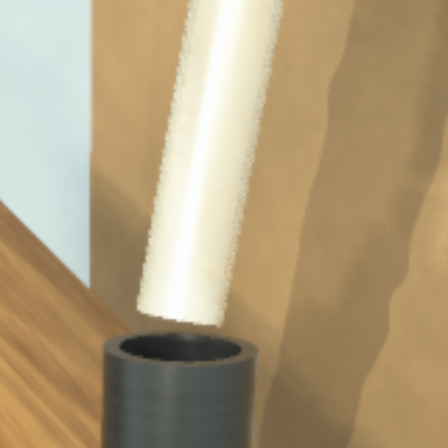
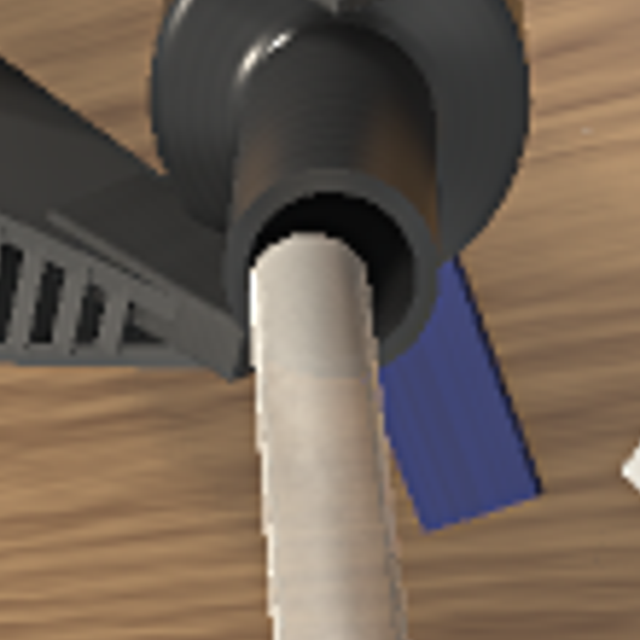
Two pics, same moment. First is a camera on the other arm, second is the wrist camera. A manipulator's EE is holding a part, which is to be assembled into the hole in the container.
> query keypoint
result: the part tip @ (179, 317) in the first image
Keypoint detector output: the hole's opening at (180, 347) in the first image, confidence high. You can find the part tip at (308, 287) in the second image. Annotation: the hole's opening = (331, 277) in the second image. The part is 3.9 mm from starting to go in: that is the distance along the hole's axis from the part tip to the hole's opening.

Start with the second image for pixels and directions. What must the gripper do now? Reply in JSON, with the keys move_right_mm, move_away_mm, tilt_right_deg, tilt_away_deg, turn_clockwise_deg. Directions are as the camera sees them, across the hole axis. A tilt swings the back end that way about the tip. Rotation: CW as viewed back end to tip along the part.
{"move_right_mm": 2.0, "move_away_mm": 0.9, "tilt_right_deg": -6, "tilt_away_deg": -10, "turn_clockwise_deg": 0}
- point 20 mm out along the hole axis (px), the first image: (187, 173)
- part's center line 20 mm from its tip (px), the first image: (211, 140)
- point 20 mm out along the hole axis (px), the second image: (326, 394)
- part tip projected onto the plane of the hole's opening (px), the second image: (309, 265)
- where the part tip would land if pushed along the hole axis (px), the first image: (177, 351)
